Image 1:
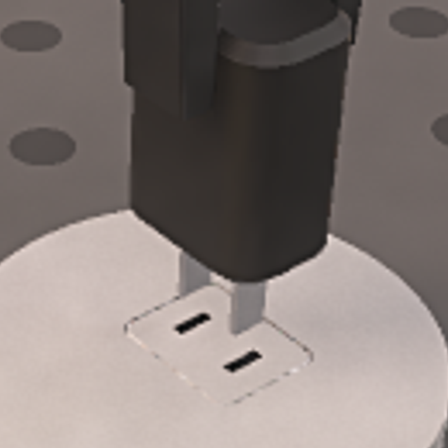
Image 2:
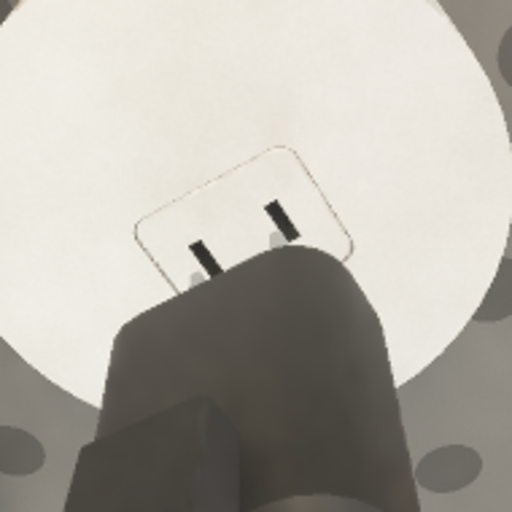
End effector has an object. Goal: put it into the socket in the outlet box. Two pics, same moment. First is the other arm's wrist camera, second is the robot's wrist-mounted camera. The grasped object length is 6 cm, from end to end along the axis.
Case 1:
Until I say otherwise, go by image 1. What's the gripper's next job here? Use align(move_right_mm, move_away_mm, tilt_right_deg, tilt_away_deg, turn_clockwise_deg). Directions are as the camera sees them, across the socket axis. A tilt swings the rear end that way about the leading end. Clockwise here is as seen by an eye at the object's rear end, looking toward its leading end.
align(0.0, -0.2, 0, 0, 0)
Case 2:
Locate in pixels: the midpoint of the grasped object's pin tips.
[219, 309]
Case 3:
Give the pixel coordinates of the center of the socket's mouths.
[217, 342]
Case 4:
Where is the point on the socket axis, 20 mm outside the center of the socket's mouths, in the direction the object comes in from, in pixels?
[224, 247]
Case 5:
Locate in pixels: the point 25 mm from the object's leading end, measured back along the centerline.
[229, 186]
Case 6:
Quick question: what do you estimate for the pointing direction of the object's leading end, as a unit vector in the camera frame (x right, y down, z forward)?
[0.01, 0.77, 0.63]
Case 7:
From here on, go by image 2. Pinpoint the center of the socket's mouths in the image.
[244, 241]
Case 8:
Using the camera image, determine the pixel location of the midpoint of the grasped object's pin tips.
[245, 267]
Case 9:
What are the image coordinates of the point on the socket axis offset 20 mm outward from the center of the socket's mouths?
[244, 322]
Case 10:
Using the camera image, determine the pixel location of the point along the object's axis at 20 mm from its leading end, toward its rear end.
[246, 356]
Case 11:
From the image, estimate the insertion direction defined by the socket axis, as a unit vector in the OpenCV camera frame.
[0.00, -0.44, 0.90]
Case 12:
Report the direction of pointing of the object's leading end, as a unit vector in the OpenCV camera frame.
[0.00, -0.44, 0.90]
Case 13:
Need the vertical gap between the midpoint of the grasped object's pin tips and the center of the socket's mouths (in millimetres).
7.0
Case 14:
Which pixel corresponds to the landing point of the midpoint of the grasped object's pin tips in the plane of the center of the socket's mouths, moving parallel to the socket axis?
[245, 241]
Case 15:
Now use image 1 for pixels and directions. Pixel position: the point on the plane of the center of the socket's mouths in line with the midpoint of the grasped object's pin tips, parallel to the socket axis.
[217, 341]
